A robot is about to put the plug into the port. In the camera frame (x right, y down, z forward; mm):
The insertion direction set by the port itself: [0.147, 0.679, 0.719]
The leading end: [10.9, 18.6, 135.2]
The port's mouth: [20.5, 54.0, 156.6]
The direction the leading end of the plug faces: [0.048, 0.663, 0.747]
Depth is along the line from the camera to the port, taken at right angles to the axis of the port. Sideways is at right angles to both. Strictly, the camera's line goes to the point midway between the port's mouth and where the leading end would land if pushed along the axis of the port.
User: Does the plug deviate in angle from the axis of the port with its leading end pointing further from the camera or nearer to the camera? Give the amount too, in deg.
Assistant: further, 2 deg
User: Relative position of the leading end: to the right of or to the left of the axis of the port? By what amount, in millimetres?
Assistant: left, 3 mm
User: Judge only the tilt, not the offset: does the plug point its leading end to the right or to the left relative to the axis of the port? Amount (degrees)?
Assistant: left, 6 deg
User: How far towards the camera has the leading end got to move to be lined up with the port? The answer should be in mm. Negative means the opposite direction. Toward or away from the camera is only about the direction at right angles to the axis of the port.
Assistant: 11
